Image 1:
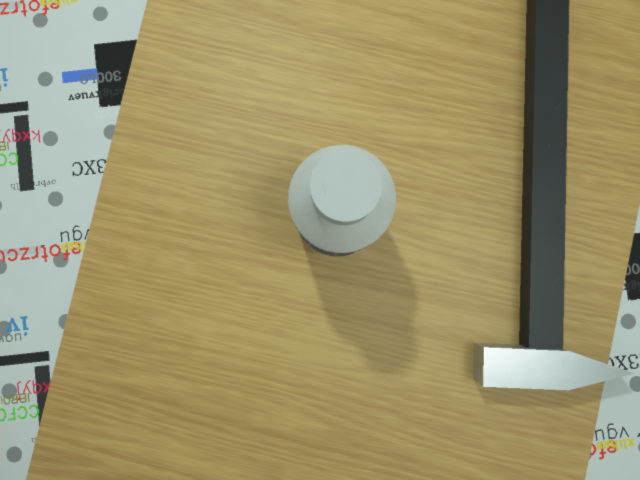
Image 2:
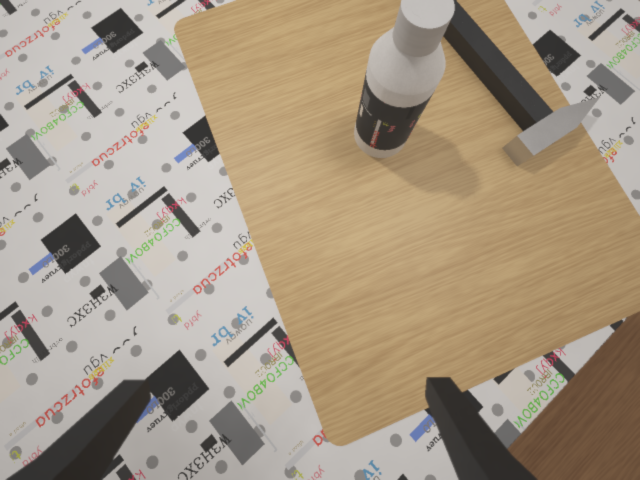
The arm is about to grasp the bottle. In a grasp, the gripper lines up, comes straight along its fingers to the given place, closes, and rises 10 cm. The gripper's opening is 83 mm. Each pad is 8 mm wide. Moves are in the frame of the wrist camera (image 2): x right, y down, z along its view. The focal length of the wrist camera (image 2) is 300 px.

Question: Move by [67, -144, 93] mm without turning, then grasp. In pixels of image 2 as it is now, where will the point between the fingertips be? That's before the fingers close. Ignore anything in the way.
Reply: [413, 76]

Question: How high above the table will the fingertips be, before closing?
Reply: 94 mm

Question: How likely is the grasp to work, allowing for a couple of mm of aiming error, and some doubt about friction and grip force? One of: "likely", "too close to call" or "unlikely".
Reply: unlikely
